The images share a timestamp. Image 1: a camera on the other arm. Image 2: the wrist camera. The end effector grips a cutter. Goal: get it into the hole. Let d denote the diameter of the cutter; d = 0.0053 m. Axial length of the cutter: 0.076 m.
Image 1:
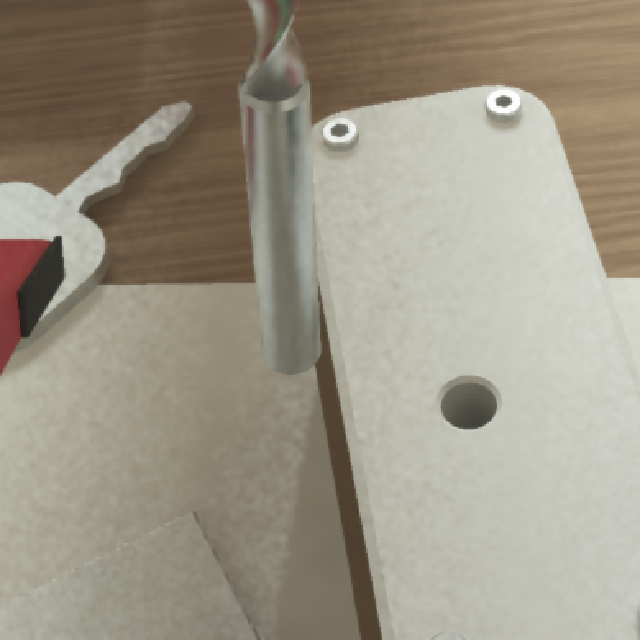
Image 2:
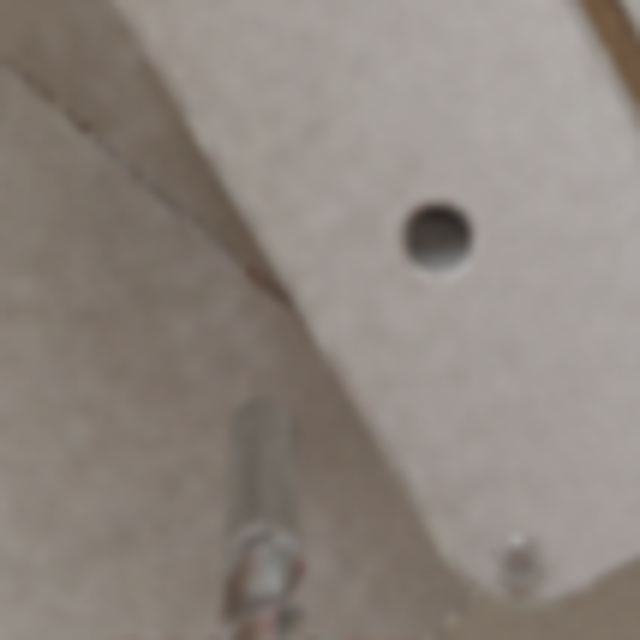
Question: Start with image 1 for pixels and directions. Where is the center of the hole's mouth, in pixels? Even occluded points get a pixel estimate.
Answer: [468, 403]
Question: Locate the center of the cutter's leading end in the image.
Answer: [291, 354]
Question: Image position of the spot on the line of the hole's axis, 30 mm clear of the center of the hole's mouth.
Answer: [454, 212]
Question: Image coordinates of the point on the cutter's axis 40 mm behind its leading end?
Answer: [270, 25]
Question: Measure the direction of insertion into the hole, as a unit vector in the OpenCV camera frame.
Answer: [0.07, 0.65, 0.76]
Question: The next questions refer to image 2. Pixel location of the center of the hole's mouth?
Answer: [438, 240]
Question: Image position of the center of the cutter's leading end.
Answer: [263, 430]
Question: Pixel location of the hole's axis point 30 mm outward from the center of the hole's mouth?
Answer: [430, 339]
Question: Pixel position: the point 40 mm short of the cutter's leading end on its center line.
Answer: [263, 593]
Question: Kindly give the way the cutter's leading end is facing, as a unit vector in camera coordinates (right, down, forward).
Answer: [0.00, -0.29, 0.96]
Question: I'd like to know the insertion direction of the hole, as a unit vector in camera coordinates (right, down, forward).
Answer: [0.08, -0.34, 0.94]
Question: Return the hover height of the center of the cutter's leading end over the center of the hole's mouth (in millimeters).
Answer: 17.7 mm
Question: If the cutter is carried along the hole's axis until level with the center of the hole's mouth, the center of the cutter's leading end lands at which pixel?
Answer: [280, 366]
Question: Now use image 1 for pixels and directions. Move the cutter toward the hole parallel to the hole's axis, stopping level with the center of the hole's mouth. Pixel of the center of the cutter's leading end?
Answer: [314, 456]
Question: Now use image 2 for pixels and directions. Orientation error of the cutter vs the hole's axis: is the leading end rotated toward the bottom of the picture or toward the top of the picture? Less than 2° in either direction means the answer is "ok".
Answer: Down
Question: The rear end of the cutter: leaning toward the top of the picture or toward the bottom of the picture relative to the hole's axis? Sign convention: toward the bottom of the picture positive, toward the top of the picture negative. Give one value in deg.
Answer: -2.6
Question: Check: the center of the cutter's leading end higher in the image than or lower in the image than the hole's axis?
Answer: Lower
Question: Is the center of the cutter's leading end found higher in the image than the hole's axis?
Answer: No
